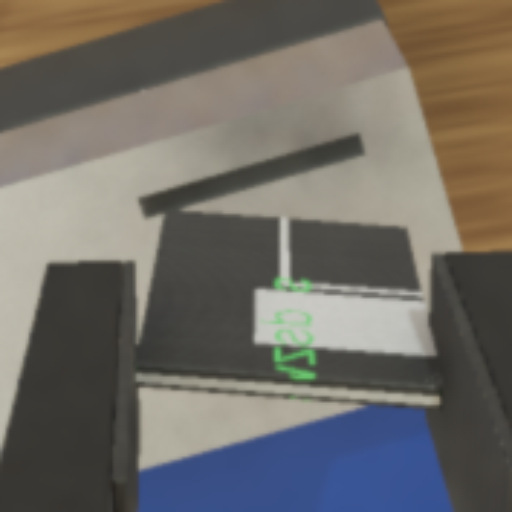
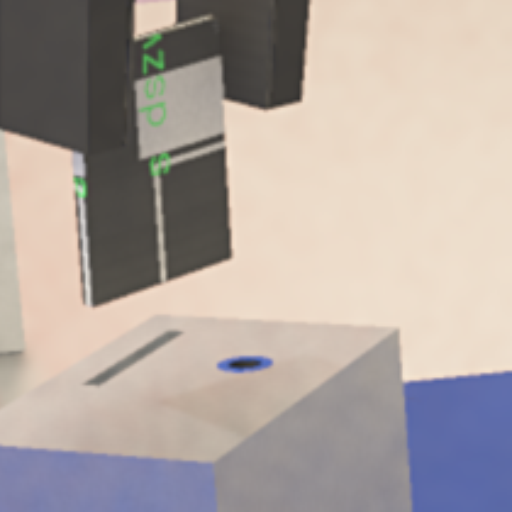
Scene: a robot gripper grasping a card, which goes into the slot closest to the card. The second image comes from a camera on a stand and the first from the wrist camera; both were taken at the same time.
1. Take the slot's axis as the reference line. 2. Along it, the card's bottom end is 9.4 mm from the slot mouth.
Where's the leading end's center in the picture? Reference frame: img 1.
[284, 227]
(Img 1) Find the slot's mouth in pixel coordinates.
[251, 176]
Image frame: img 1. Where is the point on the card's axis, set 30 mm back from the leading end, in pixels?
[287, 375]
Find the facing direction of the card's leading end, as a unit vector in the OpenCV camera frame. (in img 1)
[0.04, -0.21, 0.98]
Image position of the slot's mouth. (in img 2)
[134, 357]
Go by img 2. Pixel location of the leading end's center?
[159, 282]
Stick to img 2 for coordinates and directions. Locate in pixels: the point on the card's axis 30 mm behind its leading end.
[143, 51]
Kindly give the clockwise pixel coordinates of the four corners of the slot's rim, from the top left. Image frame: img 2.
[81, 384], [168, 330], [185, 331], [99, 386]
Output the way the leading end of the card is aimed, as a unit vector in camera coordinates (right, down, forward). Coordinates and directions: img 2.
[0.08, 0.96, 0.27]
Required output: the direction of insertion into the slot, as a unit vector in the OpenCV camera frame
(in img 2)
[0.10, 0.97, 0.20]
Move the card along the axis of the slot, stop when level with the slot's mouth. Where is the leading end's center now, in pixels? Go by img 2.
[165, 353]
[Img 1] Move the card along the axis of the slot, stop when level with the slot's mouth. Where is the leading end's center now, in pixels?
[281, 197]
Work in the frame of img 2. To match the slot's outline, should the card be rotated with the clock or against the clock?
against
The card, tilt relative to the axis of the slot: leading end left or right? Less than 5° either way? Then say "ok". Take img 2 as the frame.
ok
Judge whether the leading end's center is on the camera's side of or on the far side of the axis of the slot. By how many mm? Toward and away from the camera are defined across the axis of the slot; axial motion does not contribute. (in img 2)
Far side, 1 mm
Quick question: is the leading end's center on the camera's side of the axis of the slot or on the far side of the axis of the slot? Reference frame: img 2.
Far side
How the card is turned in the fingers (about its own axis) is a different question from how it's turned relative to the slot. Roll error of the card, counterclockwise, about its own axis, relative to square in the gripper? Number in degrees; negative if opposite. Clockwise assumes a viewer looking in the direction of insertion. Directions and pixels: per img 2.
-4
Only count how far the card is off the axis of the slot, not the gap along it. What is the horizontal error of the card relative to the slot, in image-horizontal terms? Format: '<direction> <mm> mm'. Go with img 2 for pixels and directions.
right 4 mm
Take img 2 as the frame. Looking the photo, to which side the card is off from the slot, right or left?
Right
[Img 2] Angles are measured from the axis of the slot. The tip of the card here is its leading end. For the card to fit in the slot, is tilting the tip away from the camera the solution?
No
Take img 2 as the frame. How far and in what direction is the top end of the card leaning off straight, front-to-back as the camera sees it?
4° toward the camera
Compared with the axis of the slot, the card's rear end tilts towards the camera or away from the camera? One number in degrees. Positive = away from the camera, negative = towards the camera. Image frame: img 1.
3
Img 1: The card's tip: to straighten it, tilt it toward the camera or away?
Away, by 3°.
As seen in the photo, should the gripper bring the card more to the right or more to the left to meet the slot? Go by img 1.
It should bring it more to the left.
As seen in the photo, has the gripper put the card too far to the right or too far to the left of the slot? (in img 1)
It has put it too far to the right.
